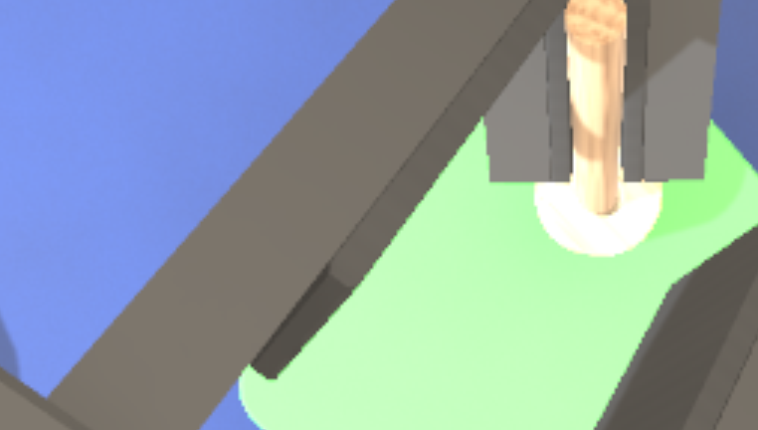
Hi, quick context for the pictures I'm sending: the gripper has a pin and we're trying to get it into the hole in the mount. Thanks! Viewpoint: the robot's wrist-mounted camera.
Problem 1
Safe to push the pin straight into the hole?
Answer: No. Tilt the pin's tail end 11° to the right and 16° toward the bottom of the picture, pivoting on its tip. Move the pin 2 mm to the right. Then guide it straight in.

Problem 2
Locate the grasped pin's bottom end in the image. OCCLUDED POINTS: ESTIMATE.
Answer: (596, 193)

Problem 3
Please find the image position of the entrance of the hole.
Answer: (604, 193)

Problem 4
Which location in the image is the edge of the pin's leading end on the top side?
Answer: (597, 173)

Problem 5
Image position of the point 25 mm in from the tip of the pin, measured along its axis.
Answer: (596, 129)

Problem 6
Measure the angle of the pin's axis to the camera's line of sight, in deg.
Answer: 17

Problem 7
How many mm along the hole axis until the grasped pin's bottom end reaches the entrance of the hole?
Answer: Hard to tell when looking along the axis: about 0 to 13 mm. A side view would help.

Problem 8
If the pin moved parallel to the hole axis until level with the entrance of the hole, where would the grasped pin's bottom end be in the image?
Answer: (593, 194)

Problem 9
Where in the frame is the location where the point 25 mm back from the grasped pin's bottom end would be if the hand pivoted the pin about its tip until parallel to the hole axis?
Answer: (638, 189)

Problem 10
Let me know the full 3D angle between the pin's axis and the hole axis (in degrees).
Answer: 20
